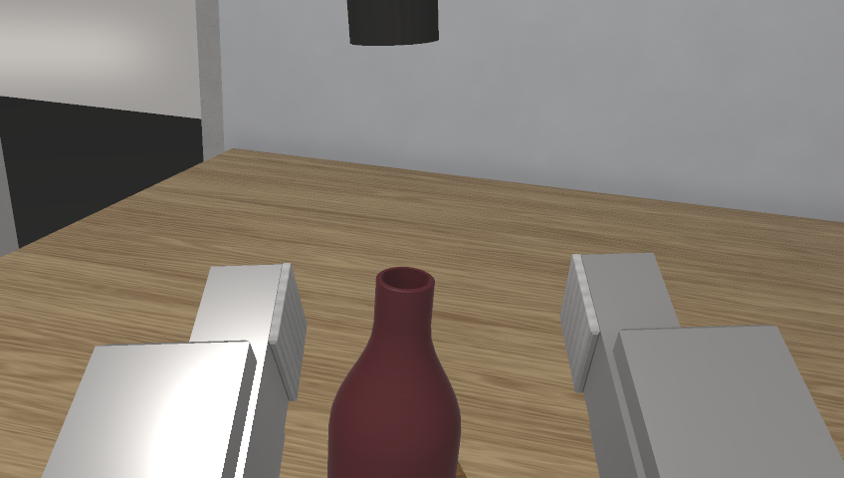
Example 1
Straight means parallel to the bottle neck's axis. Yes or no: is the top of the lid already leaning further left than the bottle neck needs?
yes
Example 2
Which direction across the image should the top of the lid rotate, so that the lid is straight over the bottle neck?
Right
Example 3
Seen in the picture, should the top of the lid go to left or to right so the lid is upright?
right
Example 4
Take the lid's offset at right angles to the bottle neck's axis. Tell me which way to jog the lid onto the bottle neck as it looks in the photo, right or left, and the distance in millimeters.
Right, 7.2 millimeters
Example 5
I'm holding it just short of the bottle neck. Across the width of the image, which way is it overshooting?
To the left.
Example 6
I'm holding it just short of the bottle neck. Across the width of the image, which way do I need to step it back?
To the right.
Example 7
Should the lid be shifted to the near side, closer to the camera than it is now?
No
